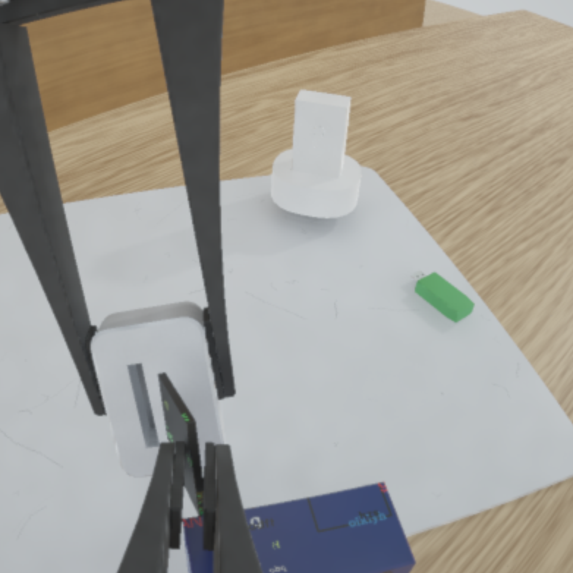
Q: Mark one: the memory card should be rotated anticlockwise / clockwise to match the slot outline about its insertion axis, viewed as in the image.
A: anticlockwise

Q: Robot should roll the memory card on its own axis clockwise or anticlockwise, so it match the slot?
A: anticlockwise

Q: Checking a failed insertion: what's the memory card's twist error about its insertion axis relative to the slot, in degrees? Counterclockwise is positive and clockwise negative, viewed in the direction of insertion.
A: -3°

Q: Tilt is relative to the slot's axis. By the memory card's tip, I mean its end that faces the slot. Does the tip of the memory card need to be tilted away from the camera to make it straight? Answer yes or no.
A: no

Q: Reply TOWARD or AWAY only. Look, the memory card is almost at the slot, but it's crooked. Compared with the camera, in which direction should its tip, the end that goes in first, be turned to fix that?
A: TOWARD

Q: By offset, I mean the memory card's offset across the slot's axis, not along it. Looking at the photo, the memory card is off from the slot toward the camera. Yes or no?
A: Yes

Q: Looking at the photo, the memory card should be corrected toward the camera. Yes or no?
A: No

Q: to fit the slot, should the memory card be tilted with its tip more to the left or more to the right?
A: right

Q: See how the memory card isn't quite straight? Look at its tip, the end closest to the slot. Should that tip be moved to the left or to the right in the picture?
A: Right

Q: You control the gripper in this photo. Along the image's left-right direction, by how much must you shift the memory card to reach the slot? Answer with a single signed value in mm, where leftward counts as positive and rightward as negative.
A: +7 mm

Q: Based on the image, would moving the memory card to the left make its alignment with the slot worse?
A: No

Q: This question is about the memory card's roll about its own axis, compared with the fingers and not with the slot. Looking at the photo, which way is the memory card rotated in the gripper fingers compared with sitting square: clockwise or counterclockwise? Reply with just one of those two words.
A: counterclockwise

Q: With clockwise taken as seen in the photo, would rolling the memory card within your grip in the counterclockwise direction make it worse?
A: Yes
